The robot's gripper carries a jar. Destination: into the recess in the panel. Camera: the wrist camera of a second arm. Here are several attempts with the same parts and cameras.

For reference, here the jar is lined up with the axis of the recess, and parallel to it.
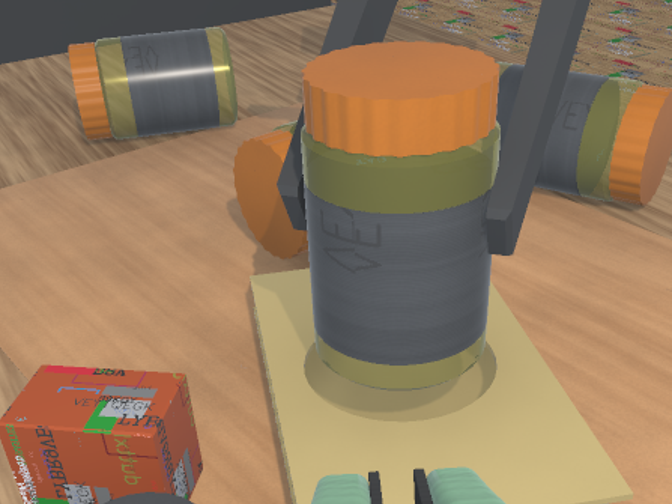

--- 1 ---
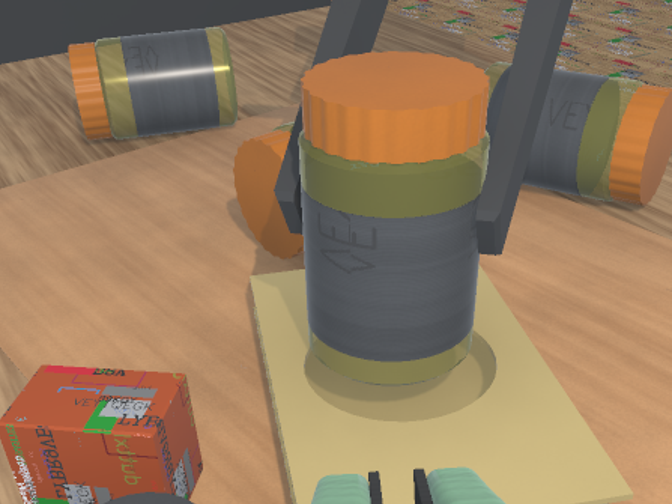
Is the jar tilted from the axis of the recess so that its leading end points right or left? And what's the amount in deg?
1 deg left
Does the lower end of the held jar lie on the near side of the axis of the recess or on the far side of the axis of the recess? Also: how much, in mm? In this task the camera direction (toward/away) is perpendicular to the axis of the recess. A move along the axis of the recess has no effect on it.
8.6 mm to the far side
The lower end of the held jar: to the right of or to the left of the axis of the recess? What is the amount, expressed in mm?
2.8 mm left
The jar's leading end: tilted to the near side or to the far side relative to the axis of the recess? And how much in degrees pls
0 deg

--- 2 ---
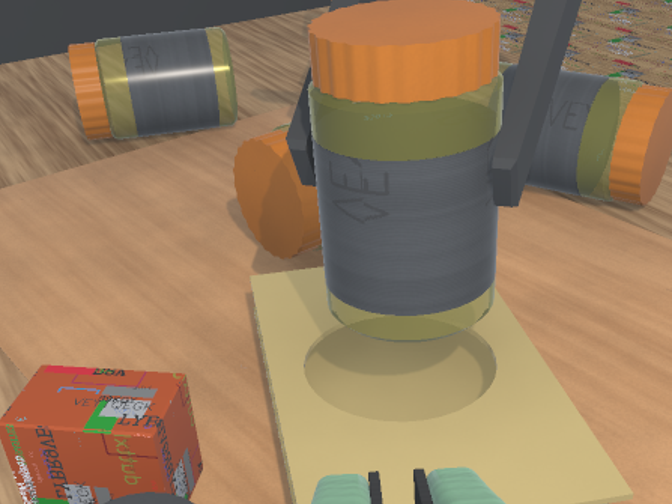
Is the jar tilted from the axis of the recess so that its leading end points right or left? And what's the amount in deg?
2 deg right
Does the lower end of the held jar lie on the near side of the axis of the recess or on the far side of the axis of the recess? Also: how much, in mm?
10.9 mm to the far side
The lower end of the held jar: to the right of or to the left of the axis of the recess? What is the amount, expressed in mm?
2.9 mm right
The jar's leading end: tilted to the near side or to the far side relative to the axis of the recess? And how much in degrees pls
0 deg

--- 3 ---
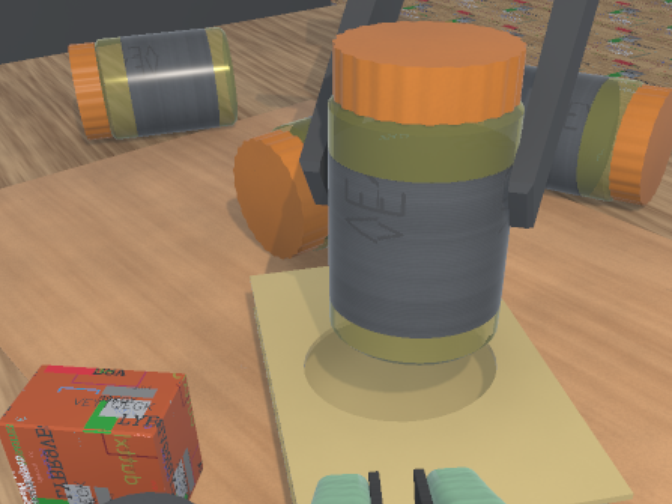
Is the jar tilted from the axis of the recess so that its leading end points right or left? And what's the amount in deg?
2 deg left
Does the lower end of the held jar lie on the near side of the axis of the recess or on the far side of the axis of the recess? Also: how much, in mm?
5.7 mm to the far side
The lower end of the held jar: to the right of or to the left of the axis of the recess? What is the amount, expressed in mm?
3.7 mm right
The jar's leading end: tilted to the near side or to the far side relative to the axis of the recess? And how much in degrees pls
2 deg to the near side

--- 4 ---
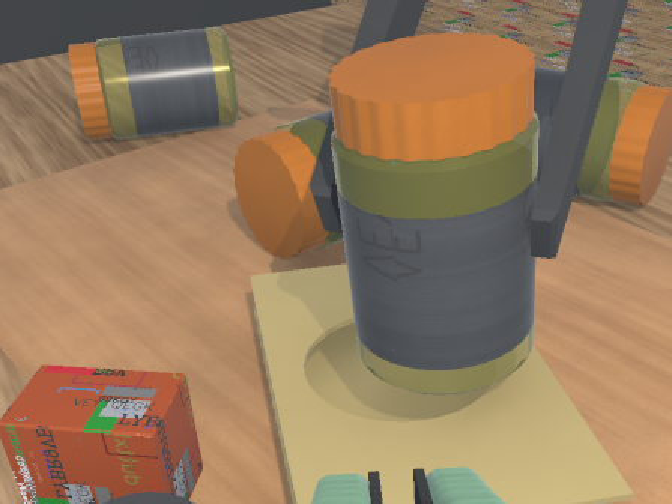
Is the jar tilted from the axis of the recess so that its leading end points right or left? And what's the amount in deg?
4 deg right
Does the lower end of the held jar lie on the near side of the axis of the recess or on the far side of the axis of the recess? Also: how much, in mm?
3.8 mm to the near side
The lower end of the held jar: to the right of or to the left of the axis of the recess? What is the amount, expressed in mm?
12.4 mm right
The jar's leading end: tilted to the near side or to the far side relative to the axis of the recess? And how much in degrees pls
2 deg to the far side

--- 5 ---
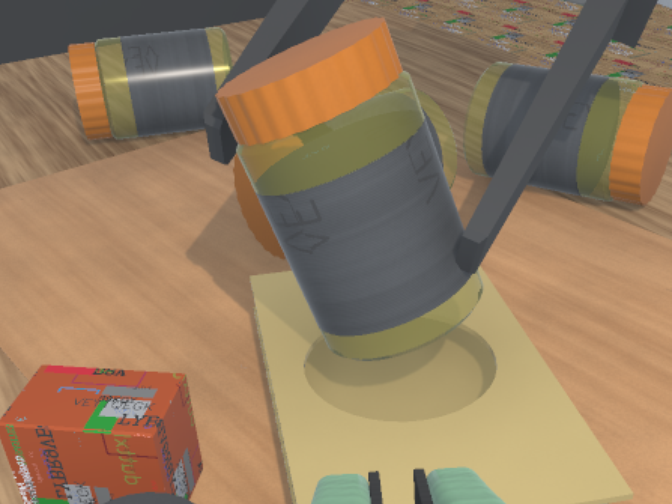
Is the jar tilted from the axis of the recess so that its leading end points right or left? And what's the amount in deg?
20 deg right
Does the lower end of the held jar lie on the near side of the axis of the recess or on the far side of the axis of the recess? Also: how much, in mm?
8.1 mm to the far side
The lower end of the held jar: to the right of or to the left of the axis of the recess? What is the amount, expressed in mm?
1.5 mm right
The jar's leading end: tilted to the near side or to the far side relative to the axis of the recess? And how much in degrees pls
5 deg to the near side

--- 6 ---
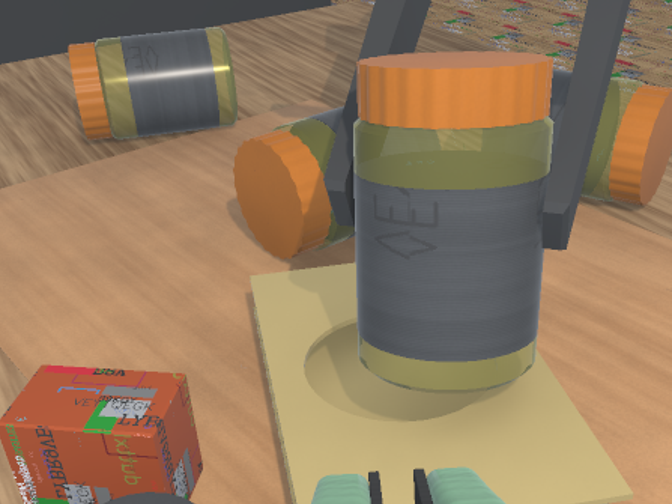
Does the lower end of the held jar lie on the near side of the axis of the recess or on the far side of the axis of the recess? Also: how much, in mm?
8.7 mm to the near side
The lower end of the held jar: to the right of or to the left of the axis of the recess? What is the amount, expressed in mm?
12.6 mm right
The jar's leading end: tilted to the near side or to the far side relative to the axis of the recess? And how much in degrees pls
11 deg to the near side
